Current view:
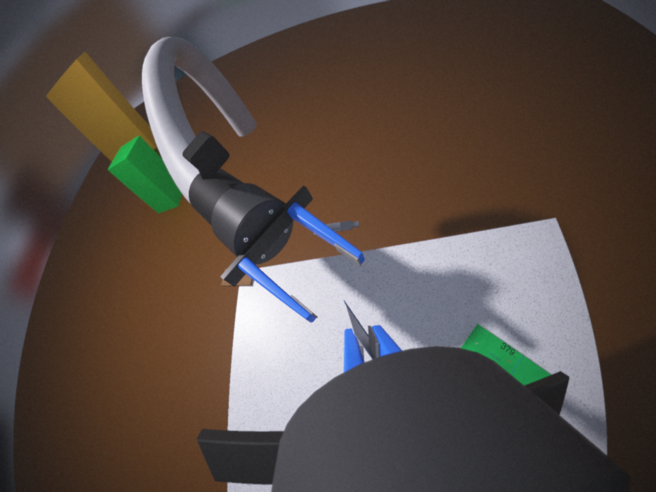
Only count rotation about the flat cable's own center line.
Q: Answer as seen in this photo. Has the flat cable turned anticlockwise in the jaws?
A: Yes
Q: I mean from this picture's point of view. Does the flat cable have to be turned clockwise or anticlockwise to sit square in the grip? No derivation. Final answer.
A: Clockwise
